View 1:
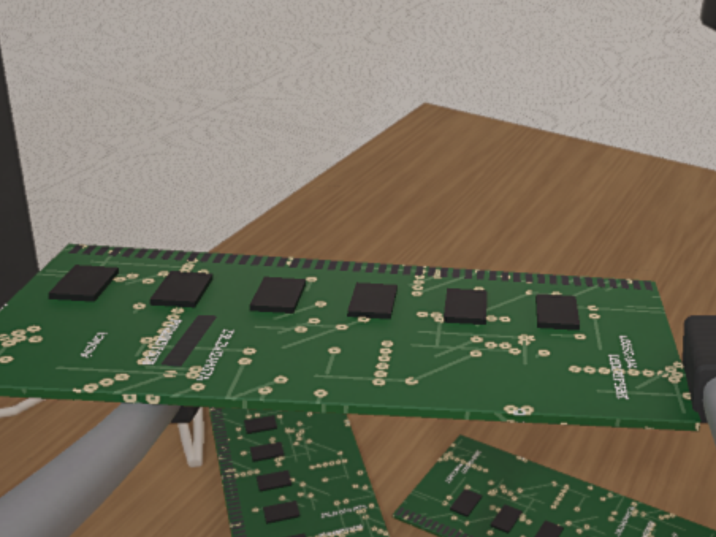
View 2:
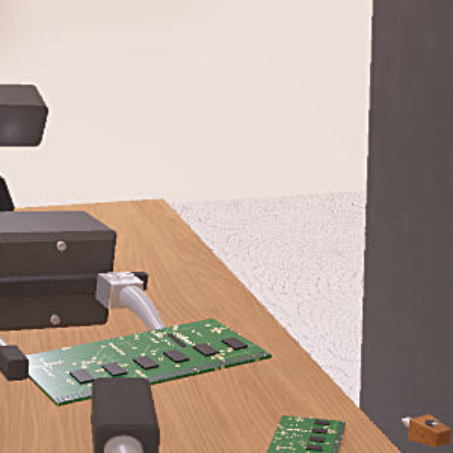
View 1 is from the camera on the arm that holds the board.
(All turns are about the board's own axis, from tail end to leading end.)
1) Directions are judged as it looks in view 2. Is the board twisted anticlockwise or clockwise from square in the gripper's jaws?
Anticlockwise
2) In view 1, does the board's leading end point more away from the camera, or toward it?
Away
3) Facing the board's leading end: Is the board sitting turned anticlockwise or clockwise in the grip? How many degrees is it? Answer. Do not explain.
Anticlockwise, 6°
